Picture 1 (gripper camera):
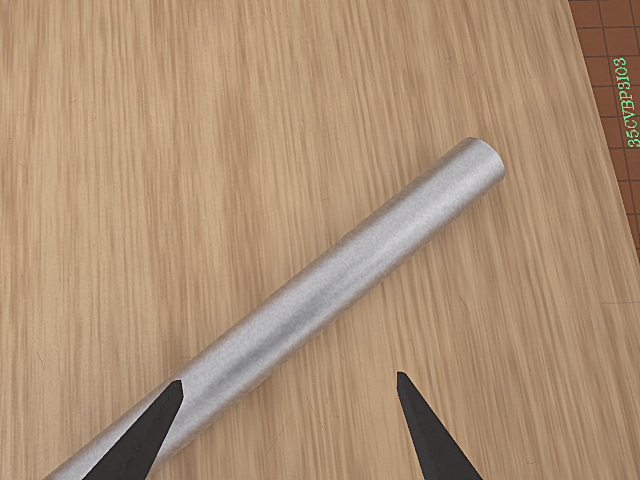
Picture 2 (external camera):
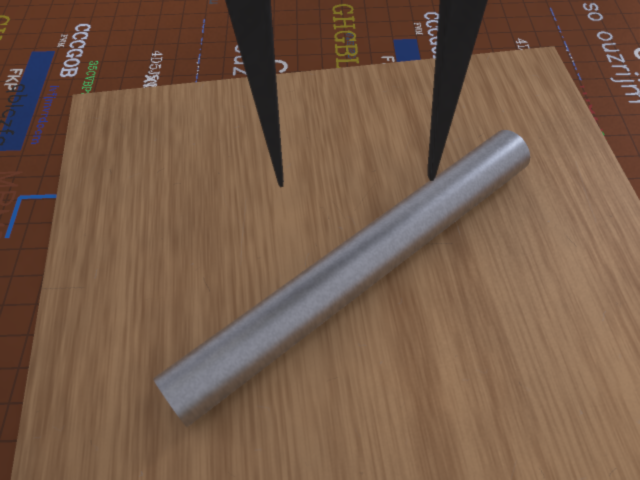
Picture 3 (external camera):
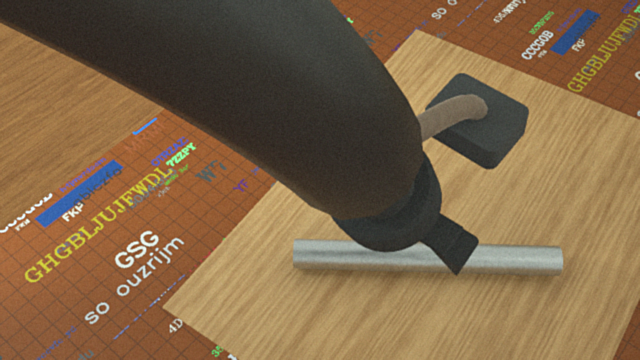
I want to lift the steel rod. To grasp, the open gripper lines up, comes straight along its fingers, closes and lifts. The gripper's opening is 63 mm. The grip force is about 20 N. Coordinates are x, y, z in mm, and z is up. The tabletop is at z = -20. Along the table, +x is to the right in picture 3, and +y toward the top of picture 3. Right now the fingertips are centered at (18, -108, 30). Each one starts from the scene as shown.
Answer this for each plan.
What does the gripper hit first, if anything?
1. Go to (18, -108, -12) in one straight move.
The steel rod
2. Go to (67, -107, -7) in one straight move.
The steel rod
